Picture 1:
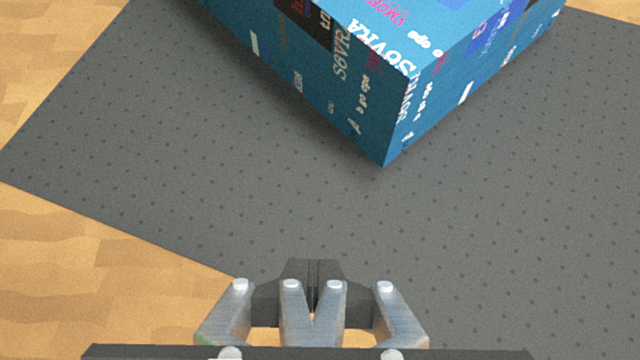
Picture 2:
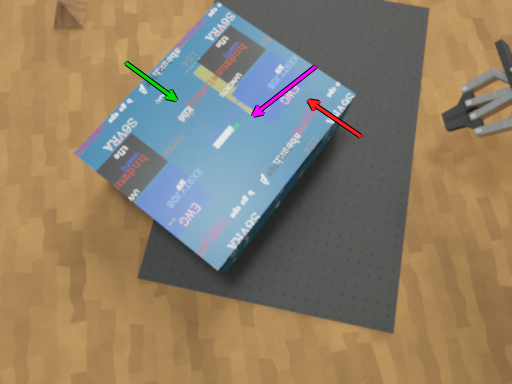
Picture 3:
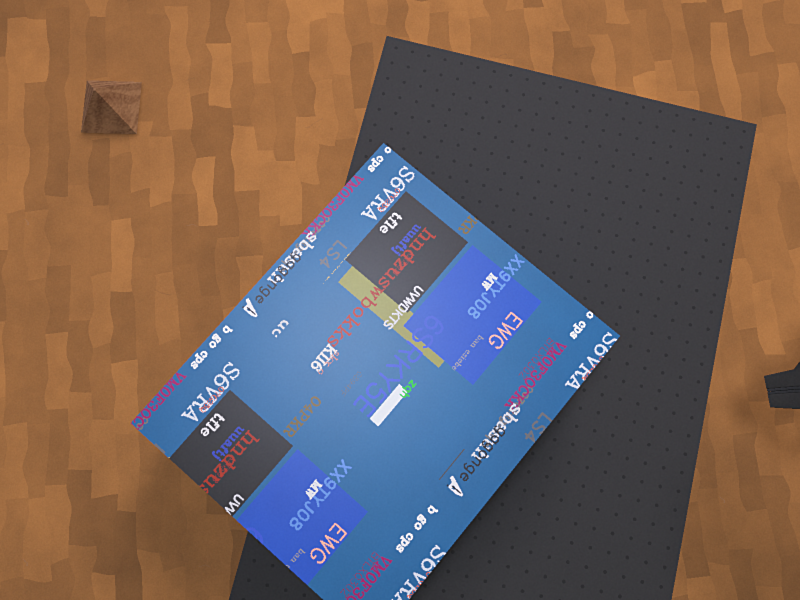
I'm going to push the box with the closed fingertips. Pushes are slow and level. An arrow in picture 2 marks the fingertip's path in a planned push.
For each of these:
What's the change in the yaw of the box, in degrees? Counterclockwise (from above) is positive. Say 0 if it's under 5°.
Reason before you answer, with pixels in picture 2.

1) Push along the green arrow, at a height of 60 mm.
Center of mass: (221, 139)
Path: (126, 63) to (175, 99)
The line of the push goes through the center of mass.
That leaves almost no lever to turn it.
Answer: 0
